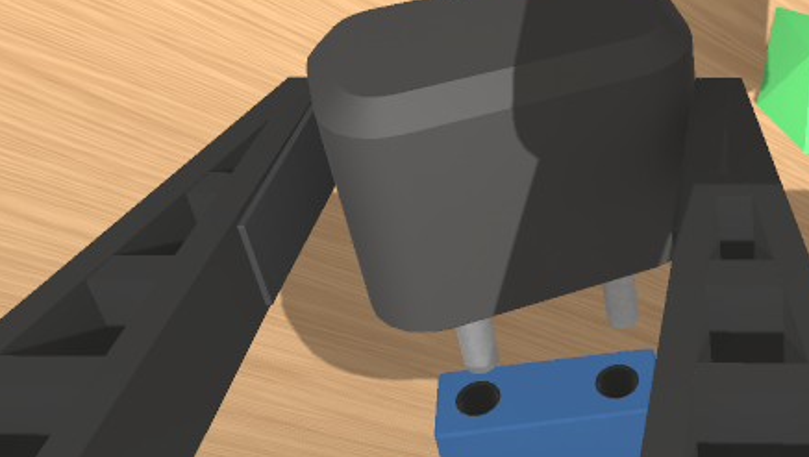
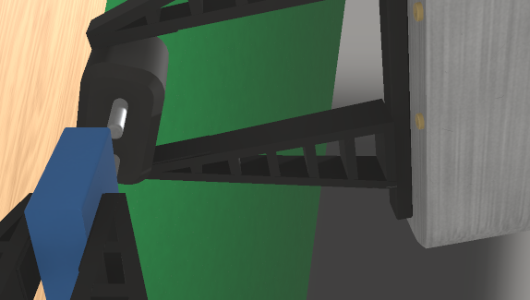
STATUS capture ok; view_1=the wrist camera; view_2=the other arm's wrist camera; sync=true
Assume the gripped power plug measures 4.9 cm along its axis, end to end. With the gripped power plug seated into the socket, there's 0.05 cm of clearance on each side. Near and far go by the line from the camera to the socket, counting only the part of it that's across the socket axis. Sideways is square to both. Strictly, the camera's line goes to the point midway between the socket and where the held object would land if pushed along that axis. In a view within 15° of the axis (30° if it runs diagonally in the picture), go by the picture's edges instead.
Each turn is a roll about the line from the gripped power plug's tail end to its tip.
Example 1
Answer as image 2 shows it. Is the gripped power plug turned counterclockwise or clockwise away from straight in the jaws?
Clockwise

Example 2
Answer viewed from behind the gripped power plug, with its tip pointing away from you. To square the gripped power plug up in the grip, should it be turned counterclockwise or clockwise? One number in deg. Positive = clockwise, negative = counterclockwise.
25
